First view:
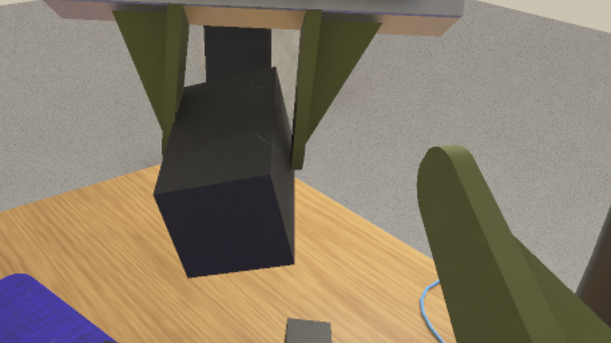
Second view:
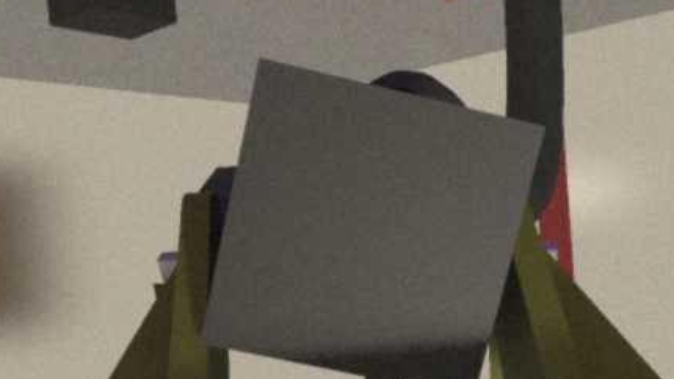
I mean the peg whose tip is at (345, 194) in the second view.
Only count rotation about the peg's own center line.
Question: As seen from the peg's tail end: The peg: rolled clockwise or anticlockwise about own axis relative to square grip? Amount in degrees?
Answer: Clockwise, 17°

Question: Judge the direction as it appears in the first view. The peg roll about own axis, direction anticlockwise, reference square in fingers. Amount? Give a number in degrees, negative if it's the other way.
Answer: 17
